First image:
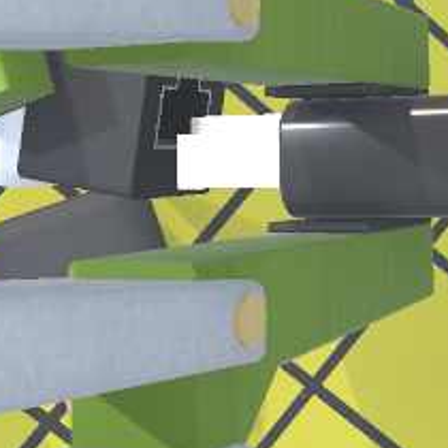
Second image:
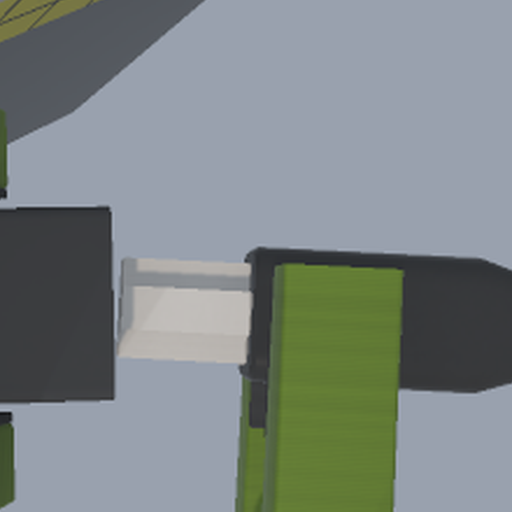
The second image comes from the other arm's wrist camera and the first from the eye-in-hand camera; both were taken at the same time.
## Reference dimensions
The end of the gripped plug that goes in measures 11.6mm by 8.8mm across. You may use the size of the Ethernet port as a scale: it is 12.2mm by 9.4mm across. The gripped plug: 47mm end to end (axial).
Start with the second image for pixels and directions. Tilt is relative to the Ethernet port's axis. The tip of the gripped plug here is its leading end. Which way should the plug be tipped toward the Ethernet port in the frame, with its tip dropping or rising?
dropping

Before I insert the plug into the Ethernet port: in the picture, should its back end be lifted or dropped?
Lifted

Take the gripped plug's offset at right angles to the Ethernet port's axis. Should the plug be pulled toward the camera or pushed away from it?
pulled

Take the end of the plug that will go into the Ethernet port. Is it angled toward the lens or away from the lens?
Away from the lens

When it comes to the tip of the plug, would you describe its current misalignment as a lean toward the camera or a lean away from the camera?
Away

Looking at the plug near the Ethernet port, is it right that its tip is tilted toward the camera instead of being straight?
No
